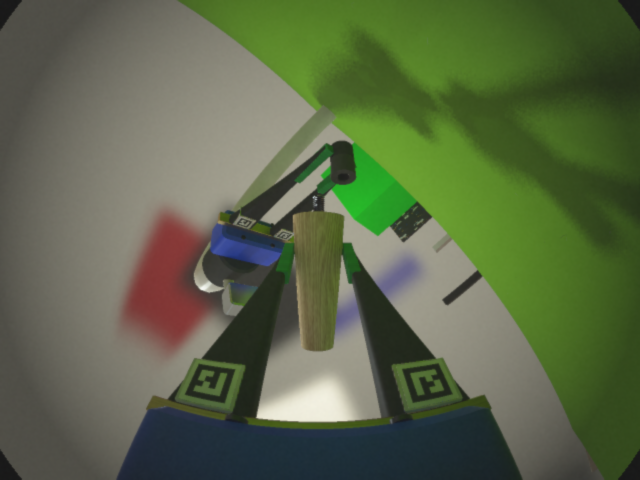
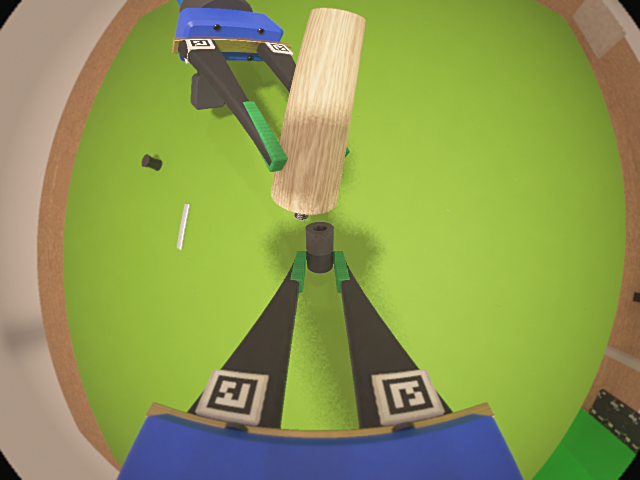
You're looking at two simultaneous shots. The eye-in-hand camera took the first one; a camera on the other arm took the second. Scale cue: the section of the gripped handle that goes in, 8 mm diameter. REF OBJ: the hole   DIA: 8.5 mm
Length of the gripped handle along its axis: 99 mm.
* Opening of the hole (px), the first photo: [343, 177]
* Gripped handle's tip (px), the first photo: [318, 197]
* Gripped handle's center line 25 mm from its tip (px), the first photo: [318, 234]
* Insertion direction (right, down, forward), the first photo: [0.00, -0.92, 0.38]
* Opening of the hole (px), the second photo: [319, 227]
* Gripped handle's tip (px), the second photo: [301, 216]
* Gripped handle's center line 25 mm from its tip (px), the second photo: [307, 174]
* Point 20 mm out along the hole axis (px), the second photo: [319, 196]
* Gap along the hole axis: 13.3 mm
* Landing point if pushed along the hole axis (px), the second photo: [302, 238]
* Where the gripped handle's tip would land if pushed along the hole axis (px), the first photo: [319, 181]
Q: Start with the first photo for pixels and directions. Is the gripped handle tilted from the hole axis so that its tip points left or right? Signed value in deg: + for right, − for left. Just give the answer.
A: +2
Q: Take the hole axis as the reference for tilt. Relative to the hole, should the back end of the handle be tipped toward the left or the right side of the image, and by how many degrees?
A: Toward the right side, 2 degrees
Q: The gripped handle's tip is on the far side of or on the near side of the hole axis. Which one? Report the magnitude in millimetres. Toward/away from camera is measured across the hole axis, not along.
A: 3.1 mm to the far side
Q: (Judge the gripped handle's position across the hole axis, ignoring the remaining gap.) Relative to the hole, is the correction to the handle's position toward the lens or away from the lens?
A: Toward the lens
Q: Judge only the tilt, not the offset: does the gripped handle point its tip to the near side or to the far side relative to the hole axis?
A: Near side
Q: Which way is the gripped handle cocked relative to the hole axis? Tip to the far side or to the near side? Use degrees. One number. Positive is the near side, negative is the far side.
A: +17
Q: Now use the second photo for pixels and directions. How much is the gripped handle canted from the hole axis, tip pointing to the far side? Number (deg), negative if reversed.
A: +14
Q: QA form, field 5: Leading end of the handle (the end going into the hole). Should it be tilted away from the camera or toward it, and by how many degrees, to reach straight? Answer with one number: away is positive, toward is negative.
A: -14°
